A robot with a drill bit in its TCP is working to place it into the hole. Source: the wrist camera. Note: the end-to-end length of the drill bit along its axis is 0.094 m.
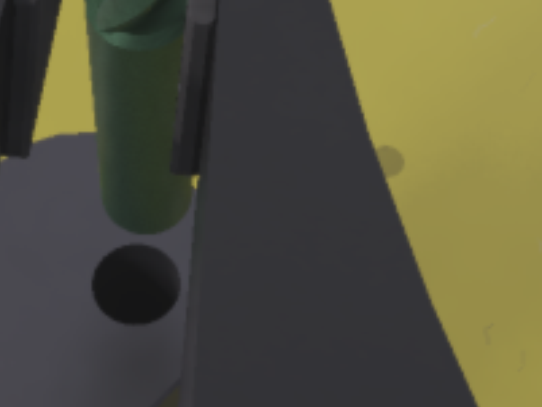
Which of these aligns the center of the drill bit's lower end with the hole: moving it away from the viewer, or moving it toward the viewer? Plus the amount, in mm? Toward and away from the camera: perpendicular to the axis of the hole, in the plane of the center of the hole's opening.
1.4 mm toward
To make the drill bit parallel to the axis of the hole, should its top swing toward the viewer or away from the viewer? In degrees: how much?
7° away
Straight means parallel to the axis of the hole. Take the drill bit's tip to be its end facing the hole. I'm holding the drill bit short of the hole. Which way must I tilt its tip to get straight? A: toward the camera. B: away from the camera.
A
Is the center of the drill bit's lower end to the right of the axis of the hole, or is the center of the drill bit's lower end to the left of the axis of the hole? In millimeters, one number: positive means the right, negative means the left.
1.3
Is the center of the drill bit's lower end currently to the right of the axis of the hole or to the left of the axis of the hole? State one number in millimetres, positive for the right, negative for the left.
1.3
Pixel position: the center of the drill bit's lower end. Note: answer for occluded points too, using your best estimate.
(146, 194)
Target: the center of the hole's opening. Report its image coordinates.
(136, 284)
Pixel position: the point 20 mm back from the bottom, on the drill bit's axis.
(144, 111)
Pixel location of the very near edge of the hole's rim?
(137, 325)
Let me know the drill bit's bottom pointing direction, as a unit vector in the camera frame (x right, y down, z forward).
[-0.03, 0.45, 0.89]
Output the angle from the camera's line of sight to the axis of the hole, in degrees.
25
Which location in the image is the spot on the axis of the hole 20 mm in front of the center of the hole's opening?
(133, 191)
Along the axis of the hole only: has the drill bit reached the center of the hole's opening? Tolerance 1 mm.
No
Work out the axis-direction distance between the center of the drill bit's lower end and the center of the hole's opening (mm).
16.5
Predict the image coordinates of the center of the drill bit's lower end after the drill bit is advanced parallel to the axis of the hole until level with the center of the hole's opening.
(148, 271)
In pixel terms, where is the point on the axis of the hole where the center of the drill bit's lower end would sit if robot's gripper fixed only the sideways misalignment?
(133, 208)
